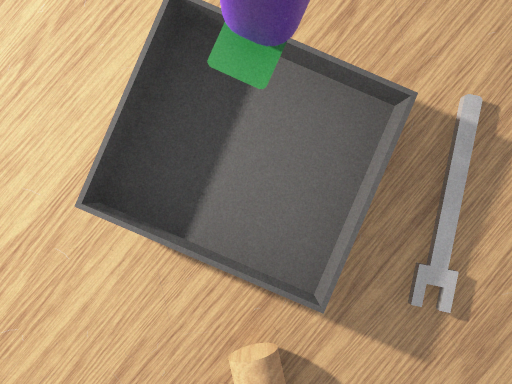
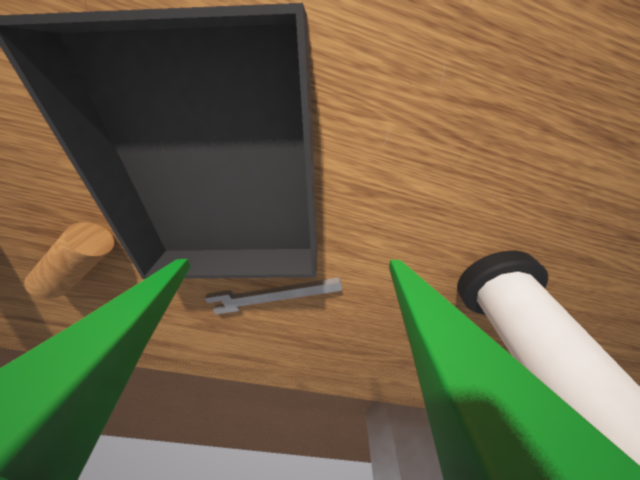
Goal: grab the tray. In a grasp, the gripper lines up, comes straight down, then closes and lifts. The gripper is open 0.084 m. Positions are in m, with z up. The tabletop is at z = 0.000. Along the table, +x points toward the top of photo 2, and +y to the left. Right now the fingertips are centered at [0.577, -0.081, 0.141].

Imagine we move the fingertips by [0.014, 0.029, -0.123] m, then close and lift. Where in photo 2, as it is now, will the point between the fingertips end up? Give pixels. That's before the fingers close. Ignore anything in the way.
[269, 147]

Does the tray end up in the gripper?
Yes.

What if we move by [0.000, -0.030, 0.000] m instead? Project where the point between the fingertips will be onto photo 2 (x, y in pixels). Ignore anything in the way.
[361, 263]

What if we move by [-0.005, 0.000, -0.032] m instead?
[296, 231]
